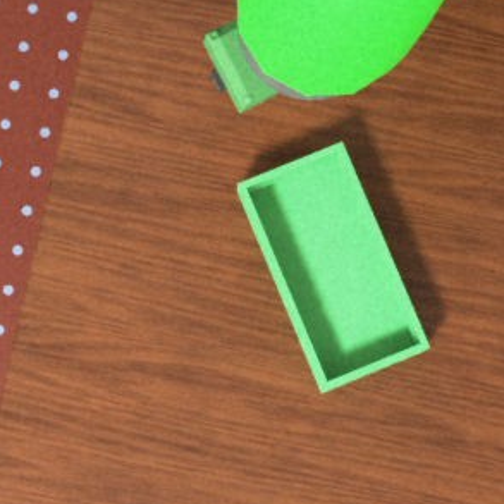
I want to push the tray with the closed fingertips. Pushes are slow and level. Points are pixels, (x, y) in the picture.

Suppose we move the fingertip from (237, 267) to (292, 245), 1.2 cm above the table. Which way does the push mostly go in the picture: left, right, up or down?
right

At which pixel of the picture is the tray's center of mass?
(331, 269)

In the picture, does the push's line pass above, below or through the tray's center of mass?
Above it

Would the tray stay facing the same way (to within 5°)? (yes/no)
no
